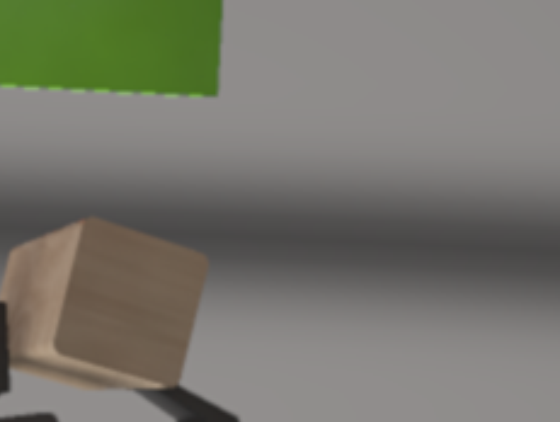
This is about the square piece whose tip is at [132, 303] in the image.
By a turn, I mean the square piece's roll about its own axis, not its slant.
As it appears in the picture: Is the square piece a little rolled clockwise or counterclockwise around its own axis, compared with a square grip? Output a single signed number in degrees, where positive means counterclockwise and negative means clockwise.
-17.0
